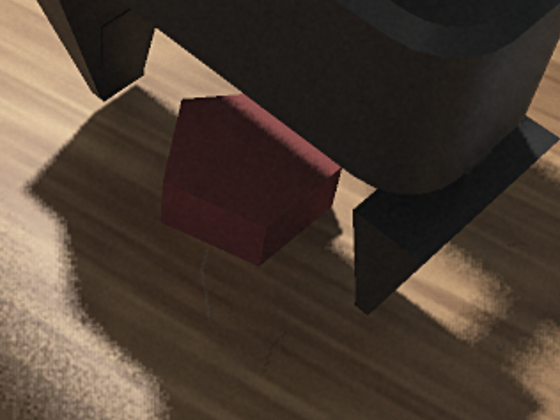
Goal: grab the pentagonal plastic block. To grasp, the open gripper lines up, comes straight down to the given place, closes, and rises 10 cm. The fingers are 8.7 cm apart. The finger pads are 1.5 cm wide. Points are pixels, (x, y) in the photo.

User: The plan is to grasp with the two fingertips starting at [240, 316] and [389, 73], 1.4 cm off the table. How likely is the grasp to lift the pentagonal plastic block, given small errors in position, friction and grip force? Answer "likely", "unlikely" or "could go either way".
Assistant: could go either way
